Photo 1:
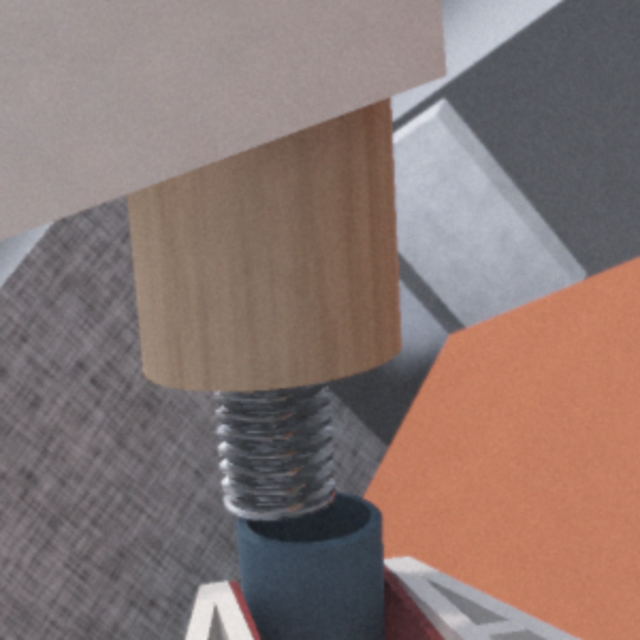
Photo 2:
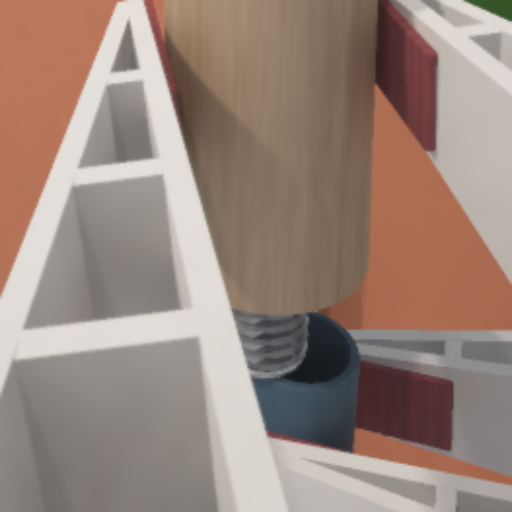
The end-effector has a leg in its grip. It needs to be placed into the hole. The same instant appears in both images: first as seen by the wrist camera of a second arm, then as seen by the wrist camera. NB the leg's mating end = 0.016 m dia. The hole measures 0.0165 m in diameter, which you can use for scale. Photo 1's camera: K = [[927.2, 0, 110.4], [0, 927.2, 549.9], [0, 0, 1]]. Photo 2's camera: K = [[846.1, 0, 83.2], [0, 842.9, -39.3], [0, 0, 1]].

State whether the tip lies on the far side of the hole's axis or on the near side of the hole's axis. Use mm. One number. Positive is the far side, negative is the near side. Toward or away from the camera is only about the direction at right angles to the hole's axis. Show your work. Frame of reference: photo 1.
Photo 1: tip at x=279, y=500, hole at x=308, y=516
Photo 2: tip at x=259, y=345, hole at x=300, y=345
Let g be the gap along the axis, d the offset away from photo 1's camera, and s the offset to the right in photo 1
s ≈ -3.8 mm
In photo 1 it looks 2.4 mm out along the axis: 0.92 g + 0.4 d + 0.01 s = 2.4
In photo 2 it looks -6.8 mm across the axis (right is positive): -0.94 d + 0.33 s = -6.8
Solving: g = 0.1 mm, d = 5.9 mm
Final answer: +5.9

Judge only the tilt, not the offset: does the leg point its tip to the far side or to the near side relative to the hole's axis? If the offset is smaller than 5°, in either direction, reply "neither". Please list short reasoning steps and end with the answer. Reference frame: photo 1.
Tip at x=279, y=500
30 mm back along its center line: x=264, y=284
If it were straight, that would be at x=264, y=284
The difference has a component of 0.0 px to the far side
At about 1.35 px/mm, that's 0.0 / 1.35 = 0.0 mm
Its rear end leans asin(0.0 / 30) = 0° that way
Final answer: neither
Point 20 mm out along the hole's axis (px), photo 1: x=300, y=370
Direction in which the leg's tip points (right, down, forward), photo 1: [0.14, 0.90, 0.41]
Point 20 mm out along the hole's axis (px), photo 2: x=305, y=247
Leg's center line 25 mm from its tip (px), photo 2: x=262, y=221
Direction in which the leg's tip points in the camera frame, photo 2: [0.04, 0.95, 0.31]
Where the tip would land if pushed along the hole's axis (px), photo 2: x=259, y=346
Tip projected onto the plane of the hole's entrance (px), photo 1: x=279, y=501

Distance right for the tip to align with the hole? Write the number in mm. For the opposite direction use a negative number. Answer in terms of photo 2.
+6.8
